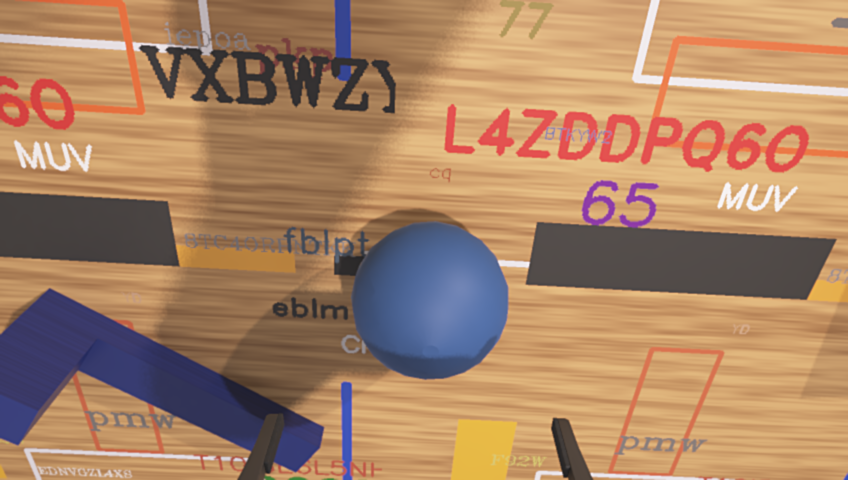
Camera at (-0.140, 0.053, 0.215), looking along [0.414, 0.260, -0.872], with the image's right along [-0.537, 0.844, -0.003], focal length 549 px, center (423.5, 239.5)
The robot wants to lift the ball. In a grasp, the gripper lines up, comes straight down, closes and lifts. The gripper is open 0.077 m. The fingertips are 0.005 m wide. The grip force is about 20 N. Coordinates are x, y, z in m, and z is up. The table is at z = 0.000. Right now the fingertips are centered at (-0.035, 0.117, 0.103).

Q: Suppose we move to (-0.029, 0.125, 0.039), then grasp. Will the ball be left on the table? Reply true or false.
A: false
